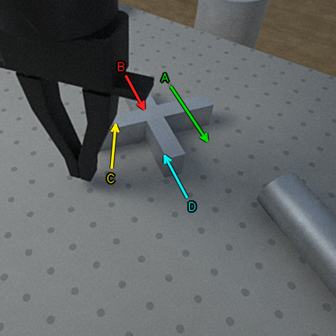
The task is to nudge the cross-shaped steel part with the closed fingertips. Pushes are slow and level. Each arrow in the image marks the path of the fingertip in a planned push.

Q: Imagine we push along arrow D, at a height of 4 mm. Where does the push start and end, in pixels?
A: From (186, 197) to (164, 156)

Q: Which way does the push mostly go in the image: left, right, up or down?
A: up

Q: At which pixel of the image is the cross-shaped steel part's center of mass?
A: (151, 123)

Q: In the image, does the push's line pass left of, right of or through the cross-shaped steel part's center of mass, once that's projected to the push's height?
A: Through it

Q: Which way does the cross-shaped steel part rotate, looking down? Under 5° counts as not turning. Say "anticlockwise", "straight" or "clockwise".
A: straight
